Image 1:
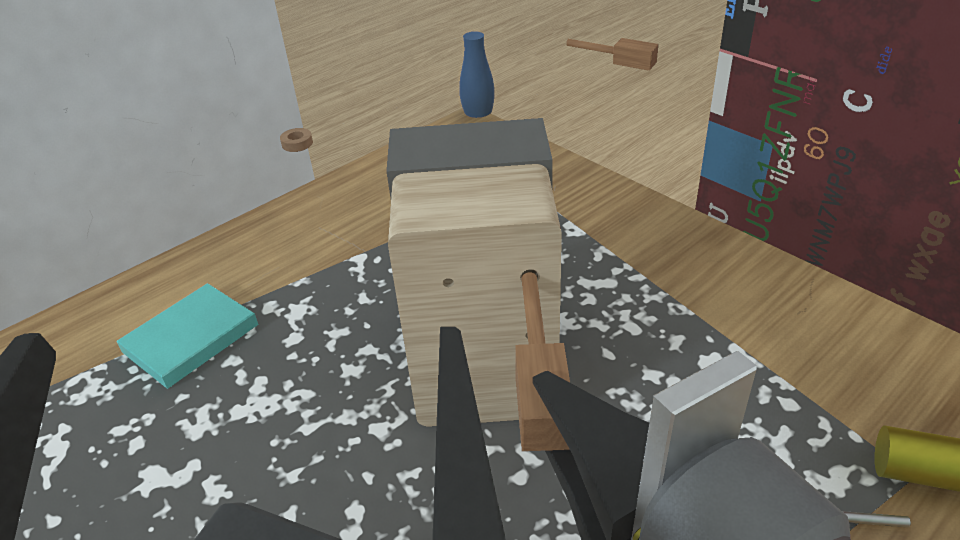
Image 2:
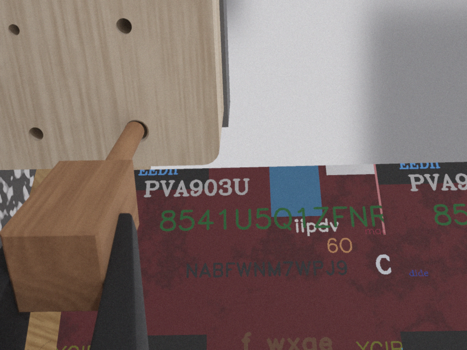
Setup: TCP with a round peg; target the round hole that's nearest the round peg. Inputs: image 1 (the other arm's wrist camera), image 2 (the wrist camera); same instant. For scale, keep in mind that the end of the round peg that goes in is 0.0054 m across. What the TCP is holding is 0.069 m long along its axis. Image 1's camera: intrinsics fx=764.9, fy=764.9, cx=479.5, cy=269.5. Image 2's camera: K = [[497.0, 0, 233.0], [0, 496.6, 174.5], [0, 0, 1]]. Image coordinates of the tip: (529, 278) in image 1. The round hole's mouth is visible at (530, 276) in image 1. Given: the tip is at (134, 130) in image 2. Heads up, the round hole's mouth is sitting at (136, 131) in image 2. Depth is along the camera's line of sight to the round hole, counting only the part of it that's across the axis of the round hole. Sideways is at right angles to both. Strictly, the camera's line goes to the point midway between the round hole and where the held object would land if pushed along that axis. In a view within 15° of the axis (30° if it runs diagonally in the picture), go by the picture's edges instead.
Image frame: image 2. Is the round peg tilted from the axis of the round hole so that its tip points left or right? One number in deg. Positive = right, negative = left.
0

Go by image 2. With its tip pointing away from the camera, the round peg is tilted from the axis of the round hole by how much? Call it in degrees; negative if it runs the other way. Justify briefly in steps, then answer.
If it were straight, the round peg would be seen about 23° from end-on
It's seen about 21° from end-on
Its tail end leans 23 - 21 = 2° towards the camera, so its tip points away from the camera
Answer: 2
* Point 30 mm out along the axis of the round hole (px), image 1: (539, 337)
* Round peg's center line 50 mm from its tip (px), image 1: (541, 383)
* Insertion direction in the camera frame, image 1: [-0.05, -0.64, 0.77]
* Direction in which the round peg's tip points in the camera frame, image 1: [-0.03, -0.62, 0.78]
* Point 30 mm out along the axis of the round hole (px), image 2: (111, 176)
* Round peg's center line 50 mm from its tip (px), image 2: (88, 214)
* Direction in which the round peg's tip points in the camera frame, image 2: [-0.01, -0.40, 0.92]
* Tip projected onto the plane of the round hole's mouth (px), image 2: (134, 130)
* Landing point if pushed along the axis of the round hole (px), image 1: (529, 278)
